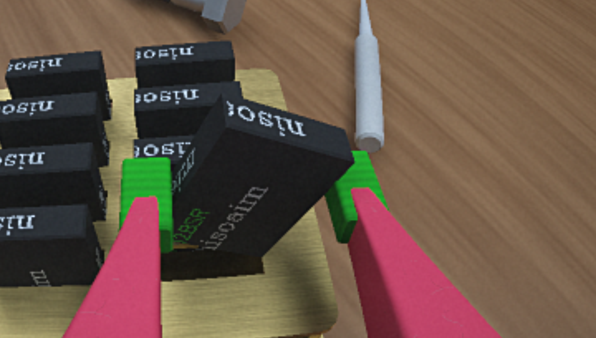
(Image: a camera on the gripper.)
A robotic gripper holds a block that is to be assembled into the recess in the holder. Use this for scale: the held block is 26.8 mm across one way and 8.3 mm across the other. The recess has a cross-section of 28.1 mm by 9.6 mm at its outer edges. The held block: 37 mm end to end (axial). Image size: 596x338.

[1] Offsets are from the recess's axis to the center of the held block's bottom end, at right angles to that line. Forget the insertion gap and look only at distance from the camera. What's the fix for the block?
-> Move it toward the camera.
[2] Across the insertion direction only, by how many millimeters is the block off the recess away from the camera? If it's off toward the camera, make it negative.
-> +3.6 mm
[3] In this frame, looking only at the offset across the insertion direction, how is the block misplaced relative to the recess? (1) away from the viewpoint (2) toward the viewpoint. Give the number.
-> 1
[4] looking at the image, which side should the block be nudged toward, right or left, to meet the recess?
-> left
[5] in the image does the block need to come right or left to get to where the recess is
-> left
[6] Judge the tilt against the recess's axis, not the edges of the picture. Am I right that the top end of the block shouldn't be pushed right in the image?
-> Yes
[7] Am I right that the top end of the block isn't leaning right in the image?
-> No
